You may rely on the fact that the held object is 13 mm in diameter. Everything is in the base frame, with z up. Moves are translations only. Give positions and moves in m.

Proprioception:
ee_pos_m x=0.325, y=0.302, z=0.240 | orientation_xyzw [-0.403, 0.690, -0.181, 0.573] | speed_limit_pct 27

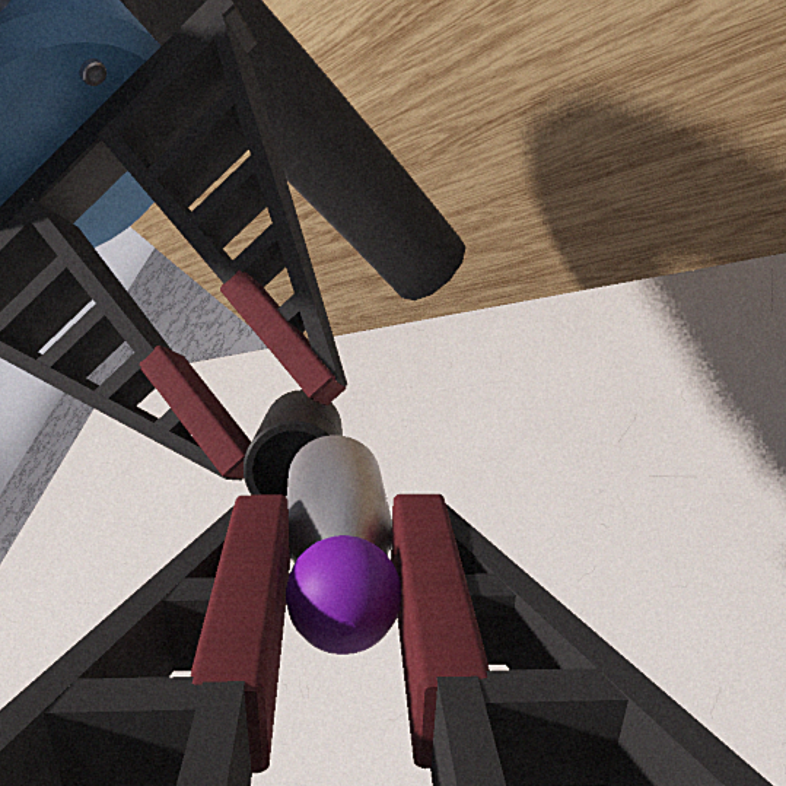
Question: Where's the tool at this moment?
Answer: x=0.325, y=0.302, z=0.240

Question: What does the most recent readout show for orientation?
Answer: [-0.403, 0.690, -0.181, 0.573]
